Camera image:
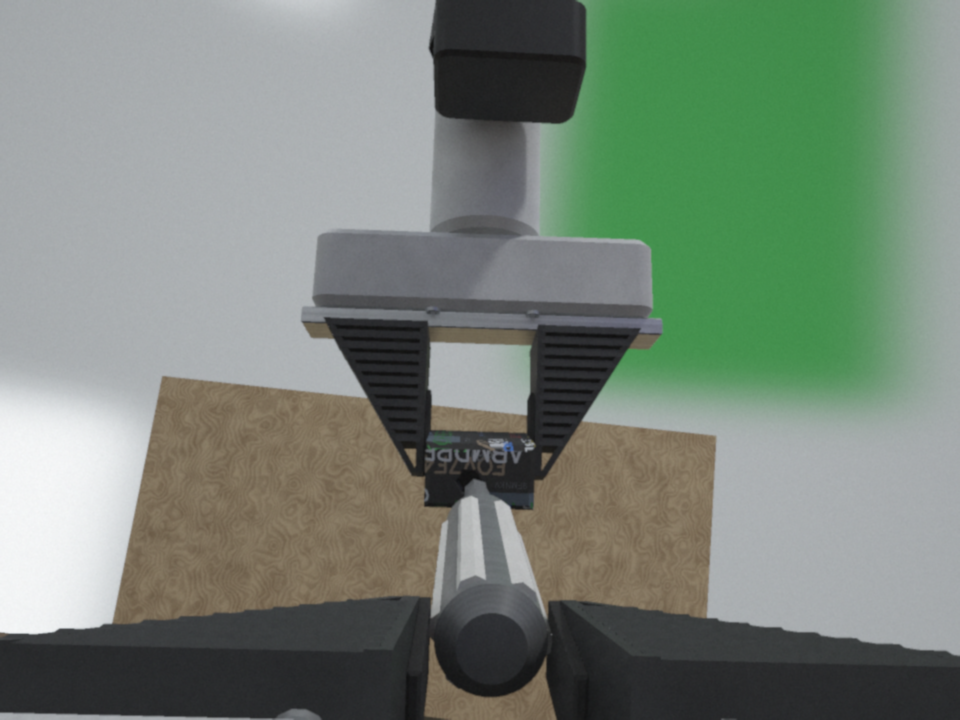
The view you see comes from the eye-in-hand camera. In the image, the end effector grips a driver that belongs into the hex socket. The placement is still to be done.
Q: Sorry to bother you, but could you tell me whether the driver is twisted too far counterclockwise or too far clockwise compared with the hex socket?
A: Clockwise
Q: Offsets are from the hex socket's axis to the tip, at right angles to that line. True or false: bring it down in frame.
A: False
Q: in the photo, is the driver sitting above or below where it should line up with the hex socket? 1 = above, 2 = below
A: 2
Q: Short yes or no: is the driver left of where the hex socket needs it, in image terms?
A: No
